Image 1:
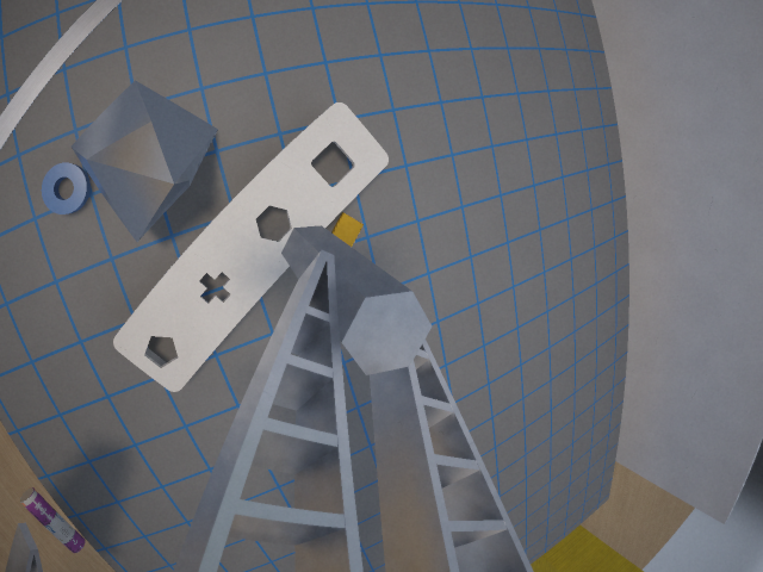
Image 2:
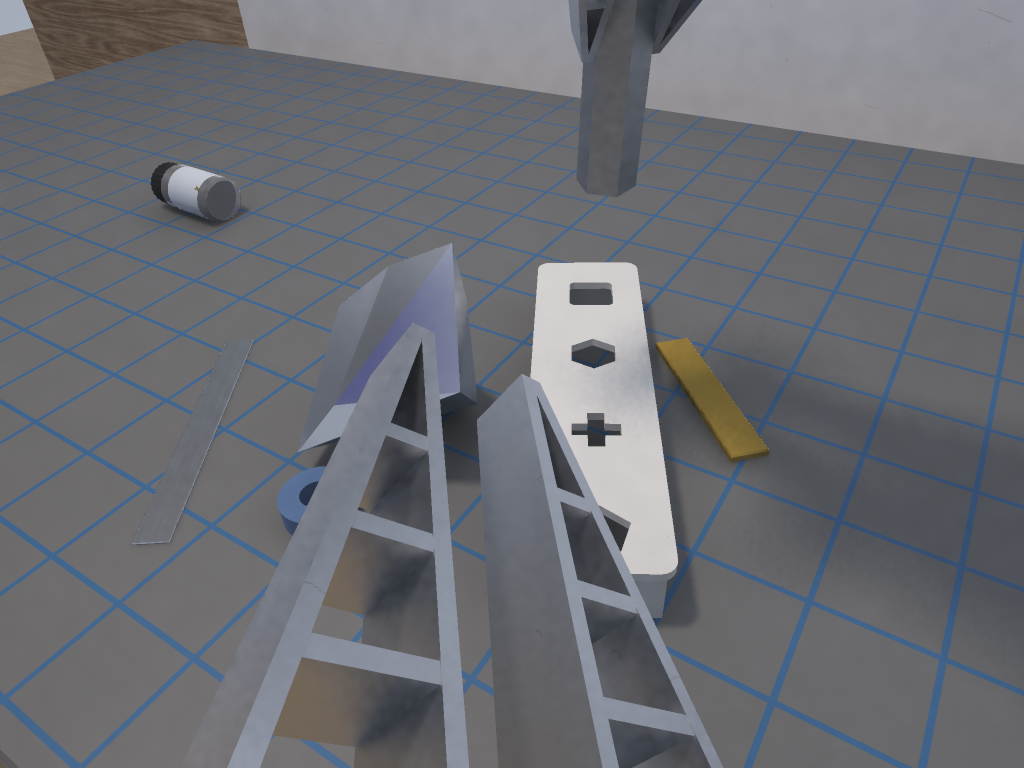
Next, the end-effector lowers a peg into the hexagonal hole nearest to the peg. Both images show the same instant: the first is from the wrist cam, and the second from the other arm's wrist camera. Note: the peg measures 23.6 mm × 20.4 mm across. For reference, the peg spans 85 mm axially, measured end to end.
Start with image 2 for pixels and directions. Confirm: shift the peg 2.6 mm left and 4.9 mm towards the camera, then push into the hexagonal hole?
No. That move goes the wrong way. Swing the peg's tail end 3° left and 6° away from the camera, pivoting on its tip. Twist it 19° clockwise, as seen from its tail end. Move the peg 2.6 mm left and 4.9 mm away from the camera. Then guide it straight in.
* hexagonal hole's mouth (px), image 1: [274, 223]
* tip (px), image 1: [308, 250]
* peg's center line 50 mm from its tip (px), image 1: [344, 287]
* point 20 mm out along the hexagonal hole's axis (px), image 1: [280, 226]
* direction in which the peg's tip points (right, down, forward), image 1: [-0.38, -0.31, 0.87]
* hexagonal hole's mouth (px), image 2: [593, 353]
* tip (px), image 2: [605, 182]
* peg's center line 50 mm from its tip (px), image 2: [617, 51]
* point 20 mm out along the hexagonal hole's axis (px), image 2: [594, 317]
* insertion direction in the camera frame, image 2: [0.04, 0.78, 0.62]
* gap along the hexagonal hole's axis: 86.8 mm
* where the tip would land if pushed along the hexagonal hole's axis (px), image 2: [598, 359]
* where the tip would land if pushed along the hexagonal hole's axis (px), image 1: [271, 232]
